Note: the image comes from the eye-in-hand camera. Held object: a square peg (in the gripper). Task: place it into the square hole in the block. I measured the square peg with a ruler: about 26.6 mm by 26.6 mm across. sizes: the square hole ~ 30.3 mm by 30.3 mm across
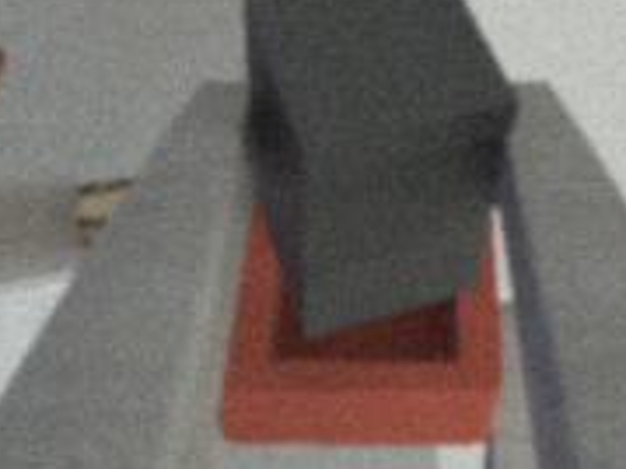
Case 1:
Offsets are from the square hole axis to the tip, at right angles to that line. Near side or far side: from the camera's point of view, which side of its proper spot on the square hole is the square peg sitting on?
Near side
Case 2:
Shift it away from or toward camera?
Away
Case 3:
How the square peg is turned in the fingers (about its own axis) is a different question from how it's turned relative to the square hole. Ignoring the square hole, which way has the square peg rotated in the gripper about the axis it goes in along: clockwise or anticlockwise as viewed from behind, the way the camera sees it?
anticlockwise
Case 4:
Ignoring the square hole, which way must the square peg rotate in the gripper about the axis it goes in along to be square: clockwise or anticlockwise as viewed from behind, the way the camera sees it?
clockwise
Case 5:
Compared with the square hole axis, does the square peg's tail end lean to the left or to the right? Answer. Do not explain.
Right
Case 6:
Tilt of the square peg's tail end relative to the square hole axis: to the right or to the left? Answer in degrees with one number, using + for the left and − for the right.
-2
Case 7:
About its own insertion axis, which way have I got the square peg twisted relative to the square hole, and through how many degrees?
Counterclockwise, through 19 degrees.
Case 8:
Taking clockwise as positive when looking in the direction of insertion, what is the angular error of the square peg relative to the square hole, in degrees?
-19°
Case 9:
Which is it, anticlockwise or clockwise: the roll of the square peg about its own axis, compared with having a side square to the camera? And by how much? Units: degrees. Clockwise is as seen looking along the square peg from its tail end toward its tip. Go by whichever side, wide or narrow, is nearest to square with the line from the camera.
23 degrees anticlockwise
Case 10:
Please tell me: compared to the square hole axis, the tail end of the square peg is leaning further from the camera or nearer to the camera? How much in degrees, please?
1 degree further
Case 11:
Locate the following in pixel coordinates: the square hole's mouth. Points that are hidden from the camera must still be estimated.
(362, 277)
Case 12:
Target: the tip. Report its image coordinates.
(361, 239)
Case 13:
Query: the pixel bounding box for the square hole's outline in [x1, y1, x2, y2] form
[267, 200, 457, 359]
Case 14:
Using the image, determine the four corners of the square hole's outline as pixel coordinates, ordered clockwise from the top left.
(275, 200), (450, 201), (457, 359), (267, 358)
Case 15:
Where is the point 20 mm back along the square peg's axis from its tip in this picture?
(367, 161)
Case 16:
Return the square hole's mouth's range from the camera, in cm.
19.7 cm
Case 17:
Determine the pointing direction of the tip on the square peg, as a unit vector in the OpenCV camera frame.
[-0.06, 0.61, 0.79]
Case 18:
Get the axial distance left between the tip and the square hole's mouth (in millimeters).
19
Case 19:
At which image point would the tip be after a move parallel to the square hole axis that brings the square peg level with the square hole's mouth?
(360, 299)
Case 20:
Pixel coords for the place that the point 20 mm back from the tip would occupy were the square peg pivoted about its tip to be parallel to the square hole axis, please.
(361, 162)
